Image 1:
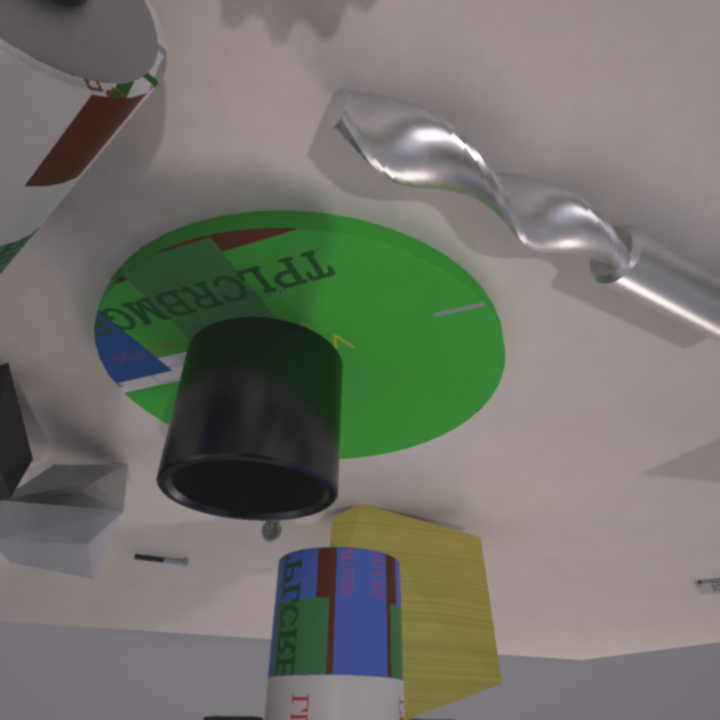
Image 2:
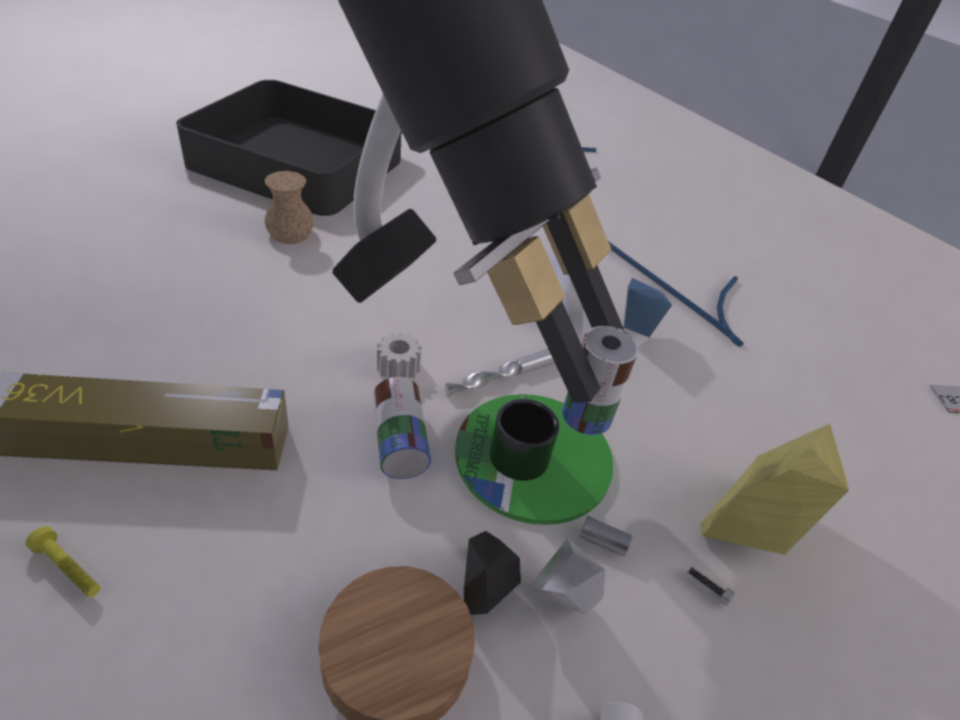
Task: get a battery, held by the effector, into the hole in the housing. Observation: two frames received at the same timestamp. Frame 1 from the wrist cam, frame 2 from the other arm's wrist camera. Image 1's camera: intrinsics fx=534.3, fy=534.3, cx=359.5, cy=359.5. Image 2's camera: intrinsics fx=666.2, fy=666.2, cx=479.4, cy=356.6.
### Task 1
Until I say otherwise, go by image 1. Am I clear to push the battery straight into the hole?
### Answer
Not yet. Move the battery 18.9 mm to the left and 22.7 mm toward the viewer. Then push it straight in.
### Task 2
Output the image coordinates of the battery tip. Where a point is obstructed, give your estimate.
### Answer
(339, 562)
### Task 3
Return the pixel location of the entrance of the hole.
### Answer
(248, 493)
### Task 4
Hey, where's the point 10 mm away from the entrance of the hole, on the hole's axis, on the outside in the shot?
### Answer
(241, 548)
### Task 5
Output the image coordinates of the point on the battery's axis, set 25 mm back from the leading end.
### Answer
(335, 699)
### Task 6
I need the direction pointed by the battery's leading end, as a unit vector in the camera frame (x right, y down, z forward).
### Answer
[0.01, -0.82, 0.57]
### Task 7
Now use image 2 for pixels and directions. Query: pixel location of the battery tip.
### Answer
(586, 416)
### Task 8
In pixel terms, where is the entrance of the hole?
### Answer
(528, 421)
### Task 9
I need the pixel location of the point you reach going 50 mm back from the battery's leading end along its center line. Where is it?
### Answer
(611, 343)
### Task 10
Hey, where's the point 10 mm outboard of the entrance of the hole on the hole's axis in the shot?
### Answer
(531, 408)
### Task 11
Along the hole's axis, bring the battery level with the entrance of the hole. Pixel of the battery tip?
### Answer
(584, 423)
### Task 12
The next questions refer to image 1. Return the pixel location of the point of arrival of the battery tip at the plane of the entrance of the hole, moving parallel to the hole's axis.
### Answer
(340, 534)
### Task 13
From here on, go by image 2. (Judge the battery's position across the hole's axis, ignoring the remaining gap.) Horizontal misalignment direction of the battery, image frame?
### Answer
right
